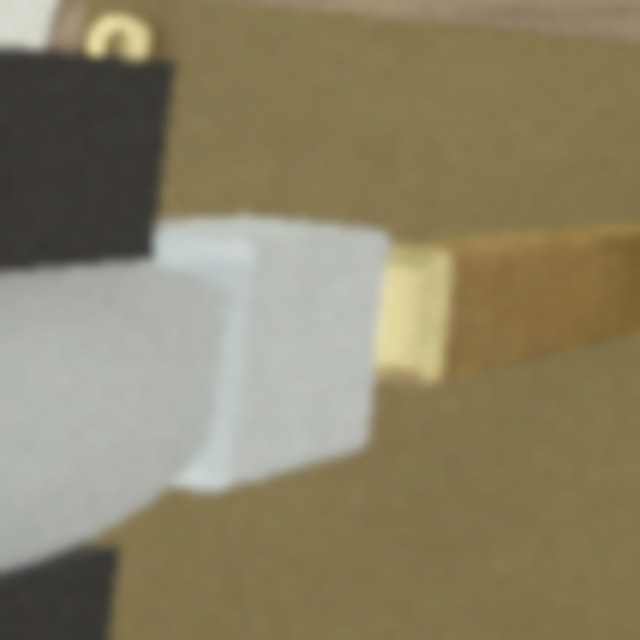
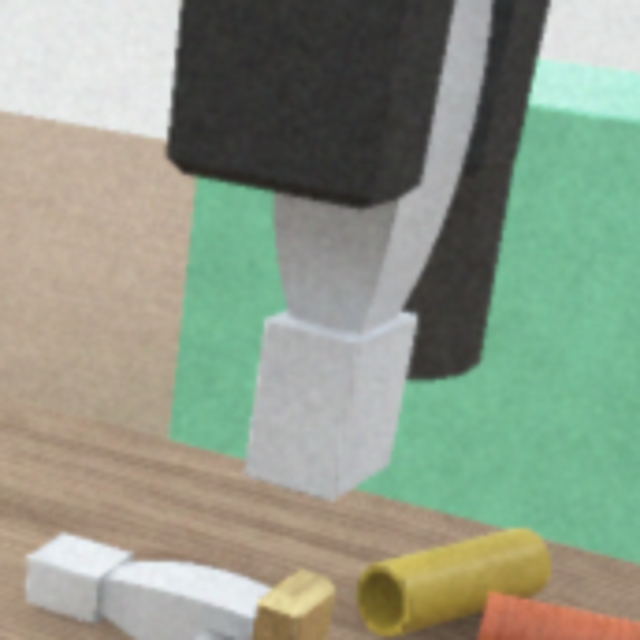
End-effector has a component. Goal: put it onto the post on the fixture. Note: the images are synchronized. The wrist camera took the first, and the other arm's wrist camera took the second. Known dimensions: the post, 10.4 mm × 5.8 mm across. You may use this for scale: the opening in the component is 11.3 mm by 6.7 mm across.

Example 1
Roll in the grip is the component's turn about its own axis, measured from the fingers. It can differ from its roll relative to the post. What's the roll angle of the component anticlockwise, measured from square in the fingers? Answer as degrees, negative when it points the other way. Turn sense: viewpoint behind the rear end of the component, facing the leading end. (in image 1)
0.0
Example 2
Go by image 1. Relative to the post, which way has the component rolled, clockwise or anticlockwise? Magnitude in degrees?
0.0°
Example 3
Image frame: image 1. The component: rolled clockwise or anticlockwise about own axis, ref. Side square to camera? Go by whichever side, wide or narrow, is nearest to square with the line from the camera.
clockwise
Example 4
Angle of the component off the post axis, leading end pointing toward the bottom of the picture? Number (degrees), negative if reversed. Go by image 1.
0.0
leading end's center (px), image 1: (302, 332)
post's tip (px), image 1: (399, 316)
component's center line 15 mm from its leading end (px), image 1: (170, 355)
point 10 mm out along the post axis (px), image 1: (329, 328)
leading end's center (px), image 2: (317, 470)
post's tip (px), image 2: (298, 583)
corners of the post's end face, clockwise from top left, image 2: (269, 590), (300, 568), (327, 576), (296, 599)
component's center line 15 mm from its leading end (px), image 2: (340, 333)
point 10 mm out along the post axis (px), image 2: (312, 501)
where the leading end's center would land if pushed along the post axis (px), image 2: (298, 583)
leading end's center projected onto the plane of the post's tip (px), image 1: (399, 316)
